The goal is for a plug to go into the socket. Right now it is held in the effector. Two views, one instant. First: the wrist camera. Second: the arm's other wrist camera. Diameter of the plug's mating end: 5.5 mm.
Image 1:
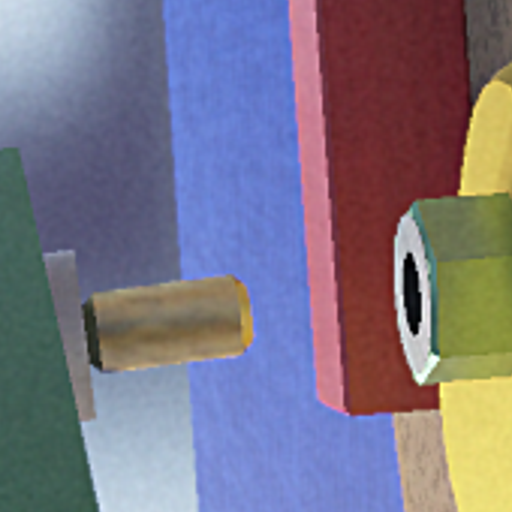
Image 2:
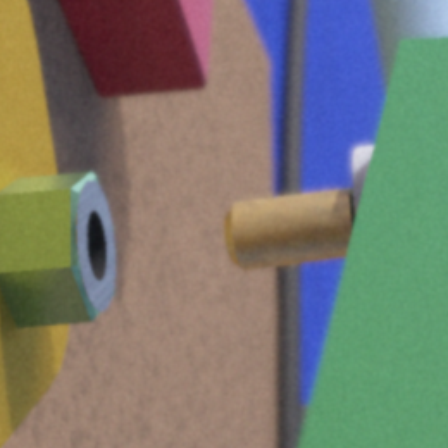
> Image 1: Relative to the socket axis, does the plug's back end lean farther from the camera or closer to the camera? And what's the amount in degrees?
1 degree farther
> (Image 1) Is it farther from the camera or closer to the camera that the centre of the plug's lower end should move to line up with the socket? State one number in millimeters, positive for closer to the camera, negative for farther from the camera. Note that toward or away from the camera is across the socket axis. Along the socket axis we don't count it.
-0.6
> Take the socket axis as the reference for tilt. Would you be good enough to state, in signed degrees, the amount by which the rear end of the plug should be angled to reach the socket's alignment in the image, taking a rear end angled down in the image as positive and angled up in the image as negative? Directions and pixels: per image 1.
-3°
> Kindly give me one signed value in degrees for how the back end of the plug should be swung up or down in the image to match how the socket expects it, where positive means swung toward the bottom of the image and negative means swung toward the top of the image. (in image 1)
-3°
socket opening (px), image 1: (412, 294)
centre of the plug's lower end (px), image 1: (249, 313)
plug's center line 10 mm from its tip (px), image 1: (100, 333)
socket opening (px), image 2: (96, 245)
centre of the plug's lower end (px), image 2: (230, 238)
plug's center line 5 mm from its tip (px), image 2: (291, 229)
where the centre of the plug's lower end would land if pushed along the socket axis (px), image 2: (94, 249)
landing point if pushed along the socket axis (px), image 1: (414, 299)
